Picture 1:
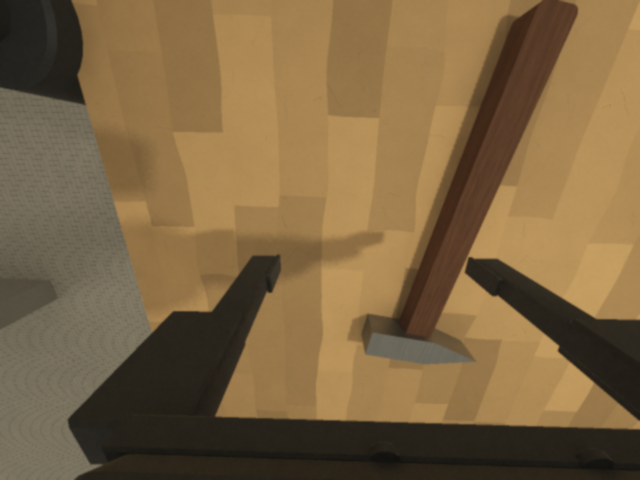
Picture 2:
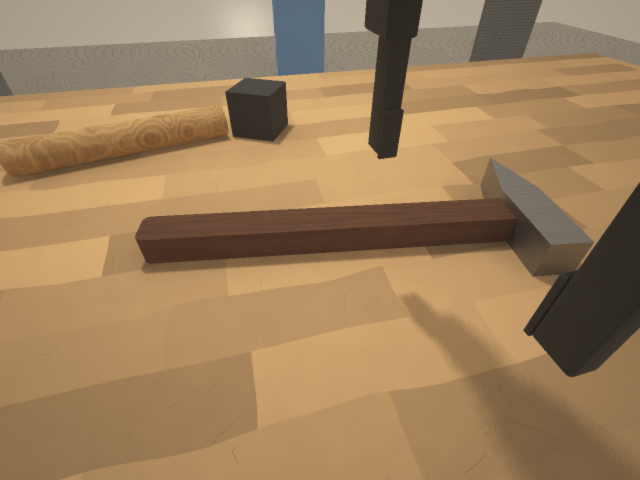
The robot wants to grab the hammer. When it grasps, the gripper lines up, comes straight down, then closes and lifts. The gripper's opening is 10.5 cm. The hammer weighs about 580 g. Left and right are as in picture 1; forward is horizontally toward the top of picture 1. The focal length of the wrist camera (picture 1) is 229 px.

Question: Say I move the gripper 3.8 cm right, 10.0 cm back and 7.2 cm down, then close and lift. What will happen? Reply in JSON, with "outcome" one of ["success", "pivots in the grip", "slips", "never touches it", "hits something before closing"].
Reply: {"outcome": "success"}
